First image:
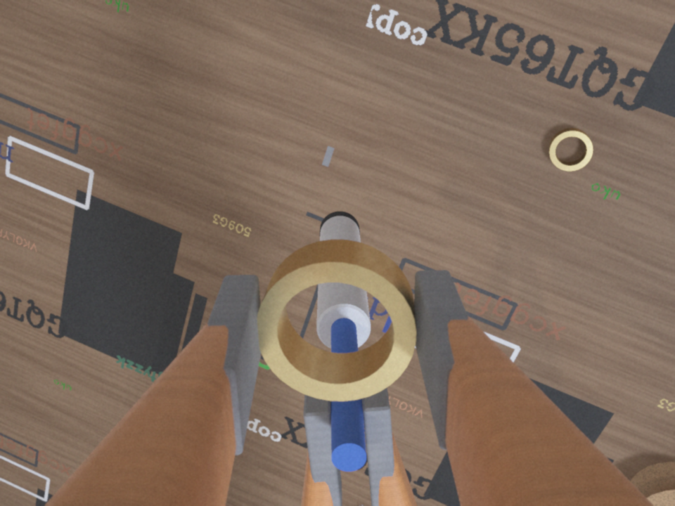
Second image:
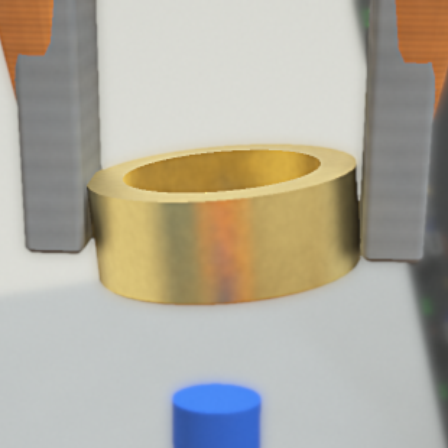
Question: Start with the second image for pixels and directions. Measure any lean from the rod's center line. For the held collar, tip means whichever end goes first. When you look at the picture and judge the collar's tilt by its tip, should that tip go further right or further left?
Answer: The tip should go further left.
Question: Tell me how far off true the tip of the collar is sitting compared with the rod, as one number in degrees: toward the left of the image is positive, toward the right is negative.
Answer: -5.2°
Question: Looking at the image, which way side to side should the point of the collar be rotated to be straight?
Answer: Left
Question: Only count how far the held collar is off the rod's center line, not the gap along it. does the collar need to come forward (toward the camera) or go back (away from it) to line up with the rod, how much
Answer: forward, 32 mm
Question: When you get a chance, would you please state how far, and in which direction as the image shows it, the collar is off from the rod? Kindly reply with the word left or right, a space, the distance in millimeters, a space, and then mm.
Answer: right 1 mm
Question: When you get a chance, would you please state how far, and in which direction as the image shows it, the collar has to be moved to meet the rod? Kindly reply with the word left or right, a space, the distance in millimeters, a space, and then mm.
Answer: left 1 mm
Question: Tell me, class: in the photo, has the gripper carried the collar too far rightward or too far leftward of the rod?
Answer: It has carried it too far rightward.
